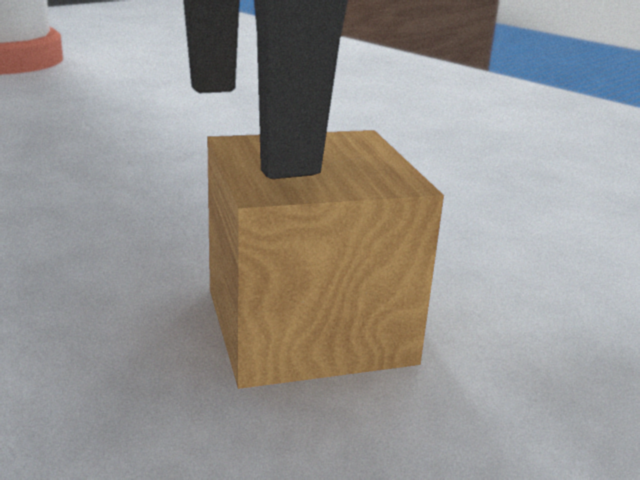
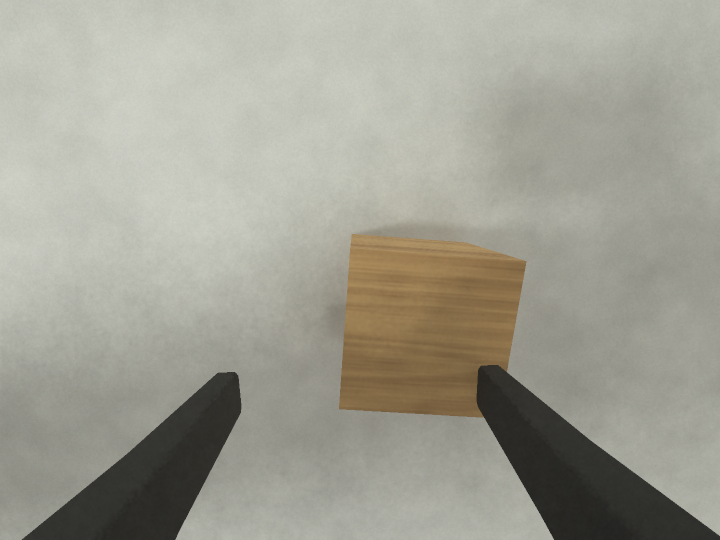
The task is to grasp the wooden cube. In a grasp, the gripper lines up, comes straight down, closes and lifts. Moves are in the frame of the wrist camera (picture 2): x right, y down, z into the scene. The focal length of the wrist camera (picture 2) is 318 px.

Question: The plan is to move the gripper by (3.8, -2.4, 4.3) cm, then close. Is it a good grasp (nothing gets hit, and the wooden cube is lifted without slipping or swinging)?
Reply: No

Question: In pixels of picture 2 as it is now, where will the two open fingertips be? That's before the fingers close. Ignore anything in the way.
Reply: (357, 304) and (525, 300)
